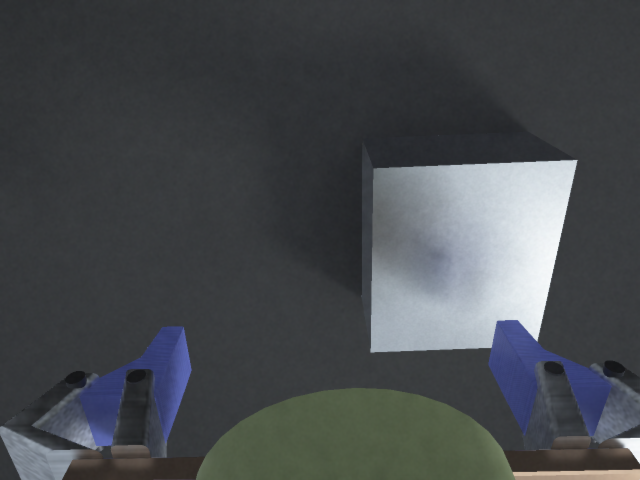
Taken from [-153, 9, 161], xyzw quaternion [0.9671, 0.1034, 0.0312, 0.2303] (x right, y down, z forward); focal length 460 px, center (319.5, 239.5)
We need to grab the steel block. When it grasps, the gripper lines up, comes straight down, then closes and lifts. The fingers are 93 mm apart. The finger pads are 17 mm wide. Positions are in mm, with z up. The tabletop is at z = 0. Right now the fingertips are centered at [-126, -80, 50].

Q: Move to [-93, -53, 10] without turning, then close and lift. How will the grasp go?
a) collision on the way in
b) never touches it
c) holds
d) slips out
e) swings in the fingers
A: c

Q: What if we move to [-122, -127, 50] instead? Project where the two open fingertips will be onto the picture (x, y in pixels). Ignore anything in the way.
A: [187, 454] and [452, 448]

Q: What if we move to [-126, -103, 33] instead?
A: [193, 366] and [450, 361]

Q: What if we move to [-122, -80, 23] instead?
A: [217, 300] and [476, 296]

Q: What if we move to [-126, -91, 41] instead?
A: [191, 356] and [470, 350]

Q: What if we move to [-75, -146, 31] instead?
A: [308, 460] and [530, 456]

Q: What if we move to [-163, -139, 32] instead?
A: [91, 419] and [330, 414]

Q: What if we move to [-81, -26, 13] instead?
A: [362, 174] and [637, 169]
